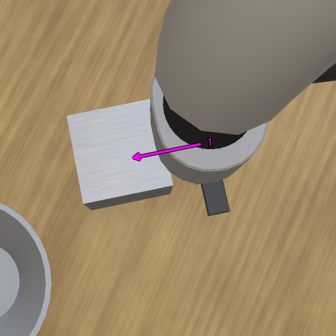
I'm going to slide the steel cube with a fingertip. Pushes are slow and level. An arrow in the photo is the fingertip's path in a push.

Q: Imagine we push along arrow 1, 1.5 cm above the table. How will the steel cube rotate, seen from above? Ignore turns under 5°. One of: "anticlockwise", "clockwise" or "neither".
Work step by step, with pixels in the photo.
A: The push goes from (199, 144) to (133, 157).
In the photo, it goes mostly left.
The center of mass is at (121, 157).
The push's line passes through the center of mass.
Pushing left, through the center of mass, slides it with almost no turn.
Answer: neither
